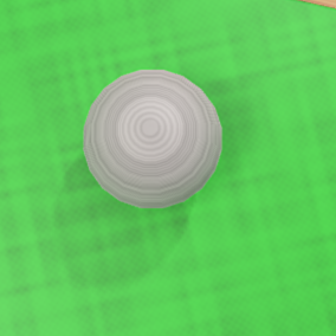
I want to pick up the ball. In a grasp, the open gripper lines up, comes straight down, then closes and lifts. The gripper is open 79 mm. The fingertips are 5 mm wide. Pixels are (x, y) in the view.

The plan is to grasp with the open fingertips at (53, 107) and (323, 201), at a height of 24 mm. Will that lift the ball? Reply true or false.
true
